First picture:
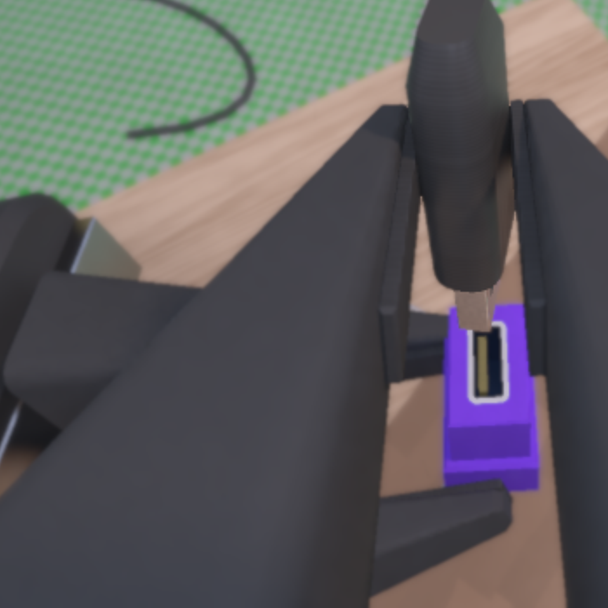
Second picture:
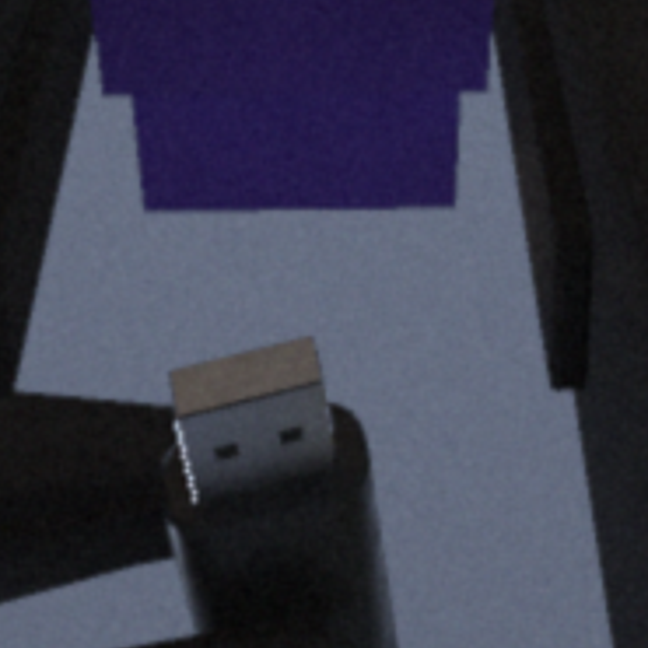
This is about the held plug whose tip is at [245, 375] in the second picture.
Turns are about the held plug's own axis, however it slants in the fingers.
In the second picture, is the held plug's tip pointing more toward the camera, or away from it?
toward
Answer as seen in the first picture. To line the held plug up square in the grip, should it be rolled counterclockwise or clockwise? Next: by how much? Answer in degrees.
counterclockwise, 12 degrees
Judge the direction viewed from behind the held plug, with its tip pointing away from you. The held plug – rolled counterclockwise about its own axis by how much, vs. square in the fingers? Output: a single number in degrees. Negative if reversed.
-12
